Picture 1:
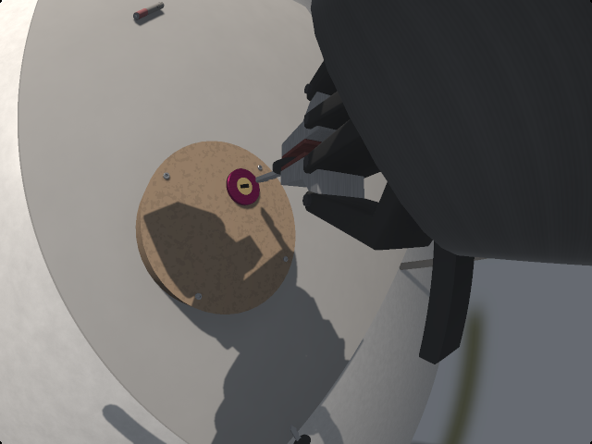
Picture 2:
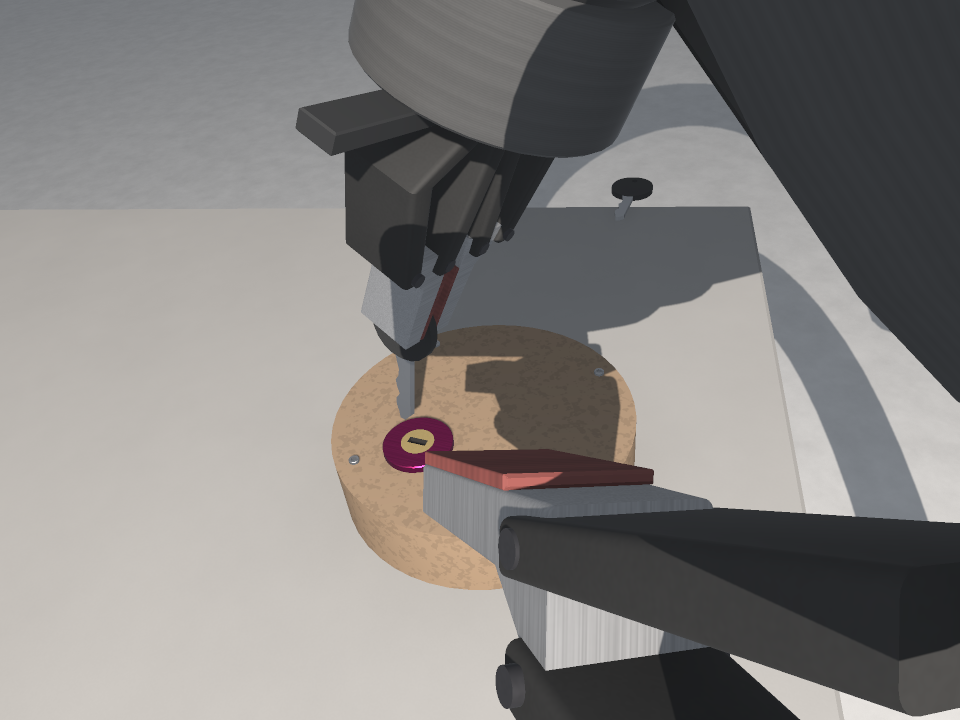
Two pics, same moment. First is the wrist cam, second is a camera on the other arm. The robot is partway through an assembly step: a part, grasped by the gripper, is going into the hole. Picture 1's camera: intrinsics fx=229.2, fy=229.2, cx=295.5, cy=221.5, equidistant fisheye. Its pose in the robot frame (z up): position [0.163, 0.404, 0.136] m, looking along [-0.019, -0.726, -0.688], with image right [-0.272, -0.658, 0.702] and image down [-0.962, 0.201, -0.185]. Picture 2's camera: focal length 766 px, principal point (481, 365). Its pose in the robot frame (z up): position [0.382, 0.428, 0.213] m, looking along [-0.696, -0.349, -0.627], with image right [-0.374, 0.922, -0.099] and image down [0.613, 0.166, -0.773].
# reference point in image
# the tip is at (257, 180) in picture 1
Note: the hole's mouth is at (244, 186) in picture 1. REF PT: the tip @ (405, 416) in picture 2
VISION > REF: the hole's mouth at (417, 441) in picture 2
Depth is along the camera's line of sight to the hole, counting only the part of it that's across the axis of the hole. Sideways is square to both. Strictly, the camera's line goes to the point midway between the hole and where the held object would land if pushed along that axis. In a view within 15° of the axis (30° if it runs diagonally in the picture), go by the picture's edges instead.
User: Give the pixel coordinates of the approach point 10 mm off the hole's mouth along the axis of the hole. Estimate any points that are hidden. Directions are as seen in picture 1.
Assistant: (252, 181)
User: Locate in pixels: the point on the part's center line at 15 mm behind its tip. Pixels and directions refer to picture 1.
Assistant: (269, 176)
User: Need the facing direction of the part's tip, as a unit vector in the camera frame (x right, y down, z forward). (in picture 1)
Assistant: [-0.66, 0.04, 0.75]
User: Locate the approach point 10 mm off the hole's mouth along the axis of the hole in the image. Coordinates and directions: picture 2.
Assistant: (413, 423)
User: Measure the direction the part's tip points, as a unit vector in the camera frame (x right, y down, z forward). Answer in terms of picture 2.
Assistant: [-0.05, 0.82, 0.57]
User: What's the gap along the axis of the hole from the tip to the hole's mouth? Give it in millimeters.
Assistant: 12.3 mm
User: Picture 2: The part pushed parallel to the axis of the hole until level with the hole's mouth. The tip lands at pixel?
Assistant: (410, 439)
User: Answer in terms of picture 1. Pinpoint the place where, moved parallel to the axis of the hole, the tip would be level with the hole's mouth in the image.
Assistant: (248, 185)
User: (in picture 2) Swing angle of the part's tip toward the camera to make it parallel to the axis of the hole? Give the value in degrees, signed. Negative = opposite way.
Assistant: -3
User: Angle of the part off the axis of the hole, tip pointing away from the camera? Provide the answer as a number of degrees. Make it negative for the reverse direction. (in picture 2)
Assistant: -3
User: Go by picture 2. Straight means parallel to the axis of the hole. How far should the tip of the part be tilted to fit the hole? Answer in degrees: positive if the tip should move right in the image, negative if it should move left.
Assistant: +9°
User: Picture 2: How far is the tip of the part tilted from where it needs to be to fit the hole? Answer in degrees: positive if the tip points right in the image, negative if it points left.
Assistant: -9°
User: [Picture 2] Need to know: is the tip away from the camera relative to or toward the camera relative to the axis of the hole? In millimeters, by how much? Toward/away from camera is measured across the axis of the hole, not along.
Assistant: 2.2 mm away
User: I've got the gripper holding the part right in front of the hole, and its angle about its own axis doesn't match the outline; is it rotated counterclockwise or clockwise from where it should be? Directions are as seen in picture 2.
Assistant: It's rotated 13° clockwise from where it should be.
